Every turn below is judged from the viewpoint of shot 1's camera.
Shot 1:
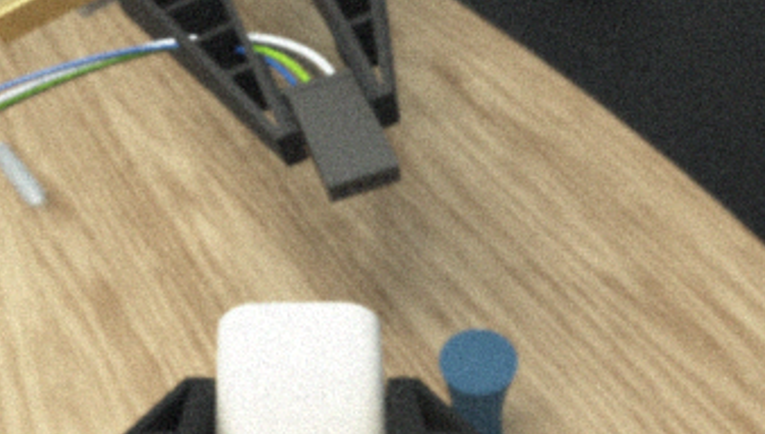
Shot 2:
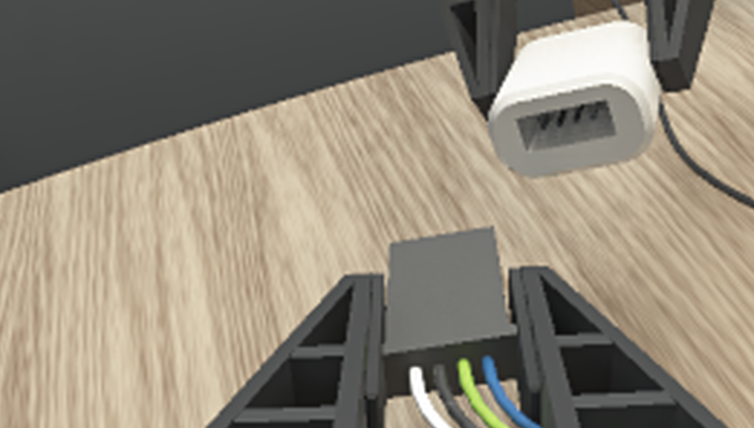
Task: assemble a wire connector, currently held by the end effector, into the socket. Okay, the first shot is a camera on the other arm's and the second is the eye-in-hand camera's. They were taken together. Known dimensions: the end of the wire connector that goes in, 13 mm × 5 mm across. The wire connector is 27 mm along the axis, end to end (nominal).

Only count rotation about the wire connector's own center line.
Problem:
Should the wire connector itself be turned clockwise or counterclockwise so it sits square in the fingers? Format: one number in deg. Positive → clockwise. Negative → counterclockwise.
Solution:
-7.4
